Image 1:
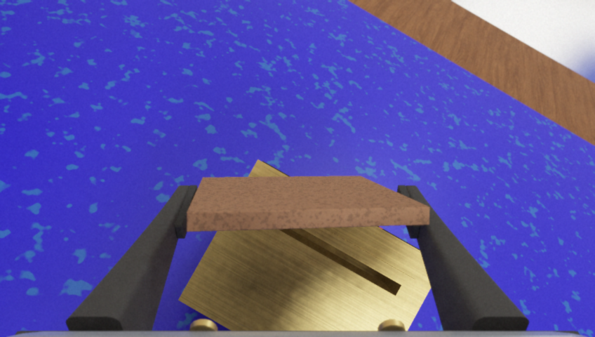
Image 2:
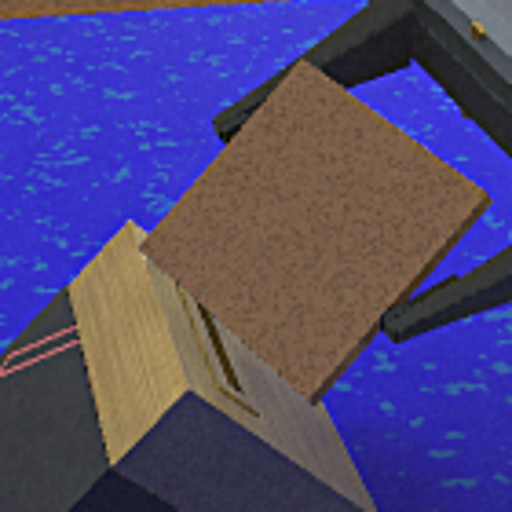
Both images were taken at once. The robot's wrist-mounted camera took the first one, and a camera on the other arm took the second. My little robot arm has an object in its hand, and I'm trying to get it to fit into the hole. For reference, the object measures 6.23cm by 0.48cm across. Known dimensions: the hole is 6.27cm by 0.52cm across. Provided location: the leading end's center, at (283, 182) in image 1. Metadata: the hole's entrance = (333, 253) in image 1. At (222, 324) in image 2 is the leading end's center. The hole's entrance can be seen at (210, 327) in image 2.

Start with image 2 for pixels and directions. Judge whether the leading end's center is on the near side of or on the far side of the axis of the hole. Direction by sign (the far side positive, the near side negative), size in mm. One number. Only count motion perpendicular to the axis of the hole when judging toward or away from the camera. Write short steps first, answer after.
Leading end at (222, 324), hole at (210, 327)
Gap along the axis ≈ 11.6 mm
Pushed straight in, it lands at (189, 358)
Its miss has a component of 37.0 px to the near side
Scale that way ≈ 1.03 px/mm
Offset = 37.0 / 1.03 = 35.9 mm
So: -35.9
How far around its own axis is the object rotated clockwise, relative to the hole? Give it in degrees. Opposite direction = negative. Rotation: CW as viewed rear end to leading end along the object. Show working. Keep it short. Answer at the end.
Across its leading end, its midline runs from (141, 251) to (311, 403)
Matched to the hole, that would run from (179, 283) to (273, 372)
So it's rolled about 29° counterclockwise
So: -29
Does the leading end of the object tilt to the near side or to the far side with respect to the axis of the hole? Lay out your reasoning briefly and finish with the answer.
If it were straight, the object would be seen about 76° from end-on
It's seen about 89° from end-on
Its rear end leans 89 - 76 = 13° to the far side, so its leading end points to the near side
So: near side
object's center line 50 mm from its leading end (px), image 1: (306, 209)
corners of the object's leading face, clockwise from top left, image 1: (202, 177), (360, 175), (359, 187), (203, 189)
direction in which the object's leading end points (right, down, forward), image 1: [-0.16, -0.12, 0.98]
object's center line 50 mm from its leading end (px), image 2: (363, 162)
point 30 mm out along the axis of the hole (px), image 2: (289, 245)
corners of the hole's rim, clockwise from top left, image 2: (181, 267), (195, 277), (243, 395), (228, 384)
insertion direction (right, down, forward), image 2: [-0.70, 0.68, 0.22]
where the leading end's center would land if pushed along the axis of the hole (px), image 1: (284, 182)
